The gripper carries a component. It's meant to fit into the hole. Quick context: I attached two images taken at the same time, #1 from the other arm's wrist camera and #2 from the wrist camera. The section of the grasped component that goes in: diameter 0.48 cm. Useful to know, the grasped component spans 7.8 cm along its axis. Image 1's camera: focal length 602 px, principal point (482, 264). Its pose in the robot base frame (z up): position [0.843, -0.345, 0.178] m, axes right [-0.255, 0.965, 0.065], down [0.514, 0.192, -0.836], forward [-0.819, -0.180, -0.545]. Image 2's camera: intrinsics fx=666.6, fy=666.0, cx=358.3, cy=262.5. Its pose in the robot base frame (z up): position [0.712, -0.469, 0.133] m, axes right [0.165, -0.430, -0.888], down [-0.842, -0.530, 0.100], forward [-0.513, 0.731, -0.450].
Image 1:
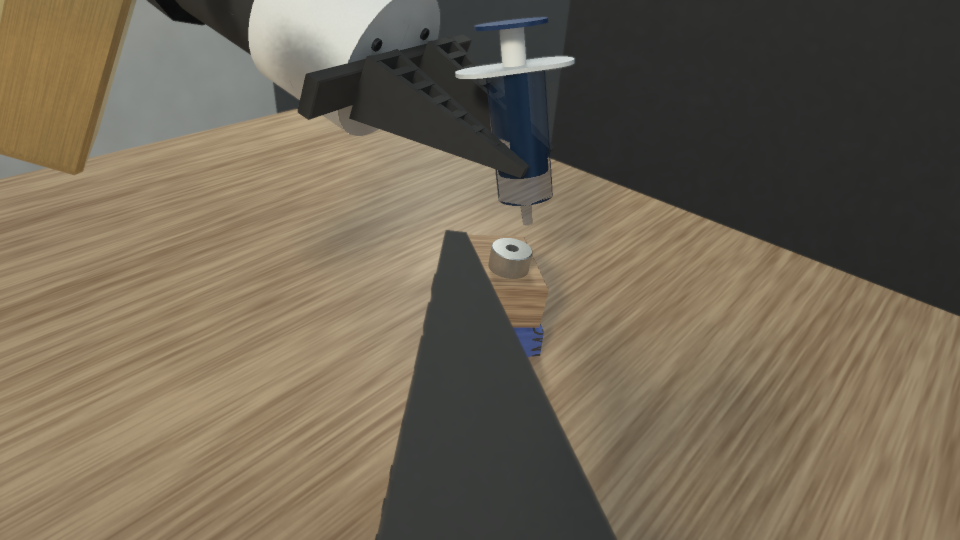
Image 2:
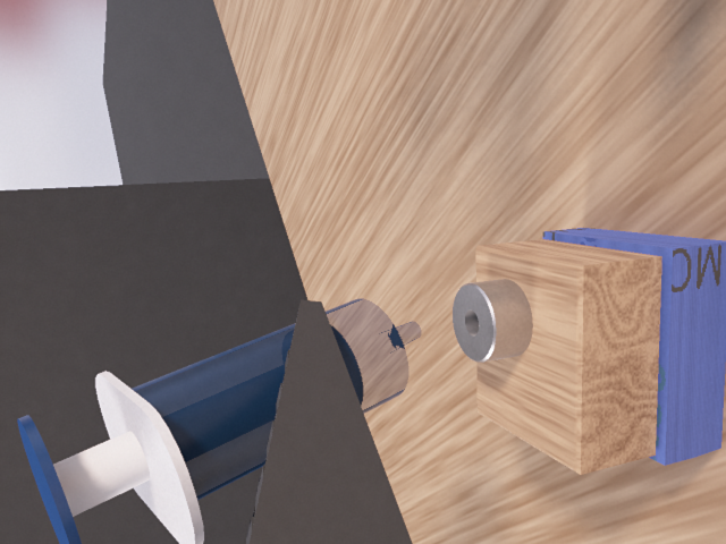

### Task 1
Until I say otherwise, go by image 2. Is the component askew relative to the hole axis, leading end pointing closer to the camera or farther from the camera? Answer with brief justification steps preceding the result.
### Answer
If it were straight, the component would be seen about 64° from end-on
It's seen about 55° from end-on
Its back end leans 64 - 55 = 9° closer to the camera, so its leading end points farther from the camera
Answer: Farther
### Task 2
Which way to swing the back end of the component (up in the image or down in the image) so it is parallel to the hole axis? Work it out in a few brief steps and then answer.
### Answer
Leading end at (415, 329)
50 mm back along its center line: (207, 424)
If it were straight, that would be at (183, 362)
The difference has a component of 62.9 px down in the image
At about 5.44 px/mm, that's 62.9 / 5.44 = 11.6 mm
Its back end leans asin(11.6 / 50) = 13° that way, so its leading end points up in the image
Answer: Up
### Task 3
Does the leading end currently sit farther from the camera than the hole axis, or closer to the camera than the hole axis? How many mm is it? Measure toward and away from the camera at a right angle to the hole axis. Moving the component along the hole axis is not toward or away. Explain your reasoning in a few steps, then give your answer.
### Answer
Image 2: leading end at (415, 329), hole at (471, 322)
Image 1: leading end at (527, 223), hole at (512, 248)
Let g be the gap along the axis, d the offset away from image 2's camera, and s the offset downward in image 2
s ≈ -0.3 mm
In image 2 it looks 12.3 mm out along the axis: 0.86 g + 0.51 d = 12.3
In image 1 it looks 4.2 mm across the axis (right is positive): 0.82 d - 0.57 s = 4.2
Solving: g = 11.4 mm, d = 4.9 mm
Answer: Farther, 4.9 mm
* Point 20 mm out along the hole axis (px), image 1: (520, 205)
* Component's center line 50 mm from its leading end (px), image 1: (517, 100)
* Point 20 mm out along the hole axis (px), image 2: (389, 334)
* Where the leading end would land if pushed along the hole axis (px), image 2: (460, 322)
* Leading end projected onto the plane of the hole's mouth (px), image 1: (522, 247)
